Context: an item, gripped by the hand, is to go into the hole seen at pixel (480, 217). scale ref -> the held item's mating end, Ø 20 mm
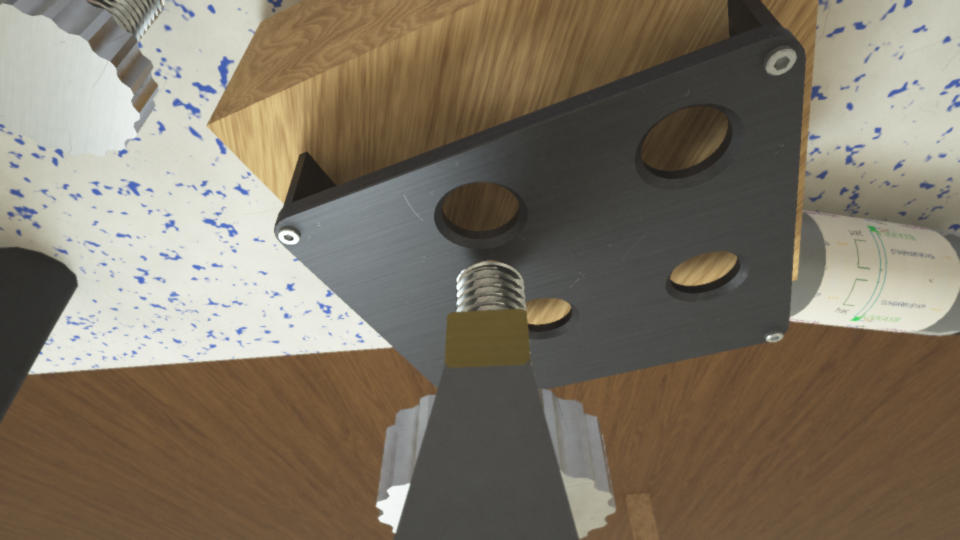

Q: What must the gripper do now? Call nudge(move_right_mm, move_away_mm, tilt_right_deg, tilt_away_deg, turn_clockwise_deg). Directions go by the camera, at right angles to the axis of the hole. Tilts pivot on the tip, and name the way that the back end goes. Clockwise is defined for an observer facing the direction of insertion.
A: nudge(-1.8, -18.9, 1, 5, 0)
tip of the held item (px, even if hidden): [490, 282]
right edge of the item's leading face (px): [521, 281]
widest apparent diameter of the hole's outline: 79 px
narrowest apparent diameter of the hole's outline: 56 px
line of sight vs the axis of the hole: 44.6 degrees
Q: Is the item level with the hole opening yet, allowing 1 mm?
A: no
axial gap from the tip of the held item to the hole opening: 7.7 mm
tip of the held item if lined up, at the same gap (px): [481, 238]
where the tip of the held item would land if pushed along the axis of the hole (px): [489, 262]
